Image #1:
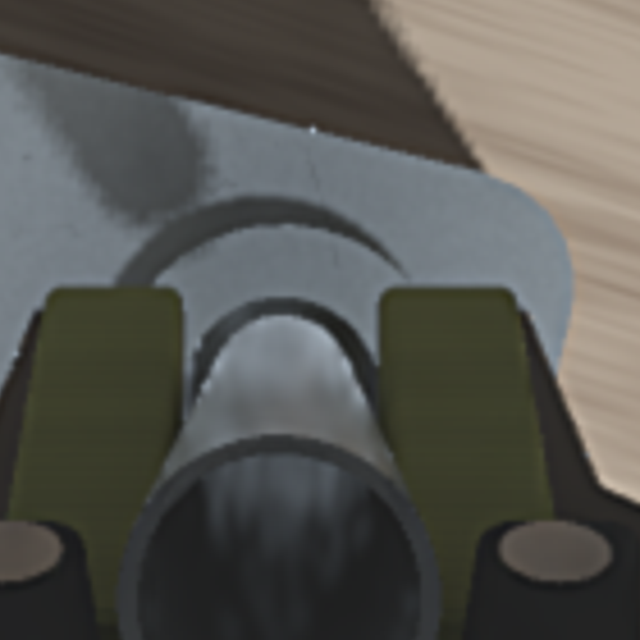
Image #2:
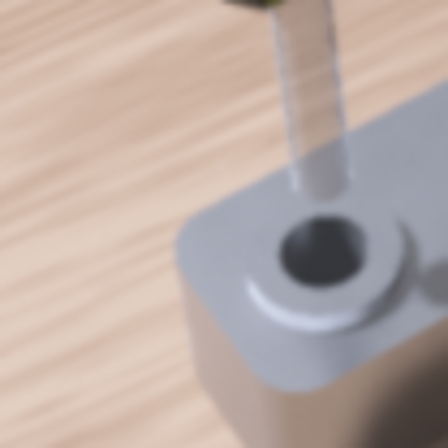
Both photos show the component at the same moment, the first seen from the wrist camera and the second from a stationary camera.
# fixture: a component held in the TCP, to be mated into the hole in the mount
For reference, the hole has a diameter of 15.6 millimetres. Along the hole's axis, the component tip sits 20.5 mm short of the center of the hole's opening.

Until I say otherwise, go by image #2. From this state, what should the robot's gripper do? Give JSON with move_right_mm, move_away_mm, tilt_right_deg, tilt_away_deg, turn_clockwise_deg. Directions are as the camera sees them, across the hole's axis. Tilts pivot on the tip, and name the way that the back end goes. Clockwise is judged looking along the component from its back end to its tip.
{"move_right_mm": -1.3, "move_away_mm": 1.6, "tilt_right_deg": 0, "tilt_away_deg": 0, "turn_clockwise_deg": 0}
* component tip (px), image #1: (281, 385)
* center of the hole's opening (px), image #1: (281, 396)
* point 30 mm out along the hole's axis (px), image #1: (281, 424)
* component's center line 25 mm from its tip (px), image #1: (281, 409)
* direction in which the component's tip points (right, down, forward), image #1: [0.00, 0.07, 1.00]
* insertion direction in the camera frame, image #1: [0.00, 0.07, 1.00]
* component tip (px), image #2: (322, 178)
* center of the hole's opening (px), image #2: (324, 251)
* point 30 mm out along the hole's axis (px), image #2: (309, 134)
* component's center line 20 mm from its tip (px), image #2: (312, 97)
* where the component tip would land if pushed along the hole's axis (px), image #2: (332, 257)
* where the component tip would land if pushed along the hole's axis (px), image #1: (281, 370)
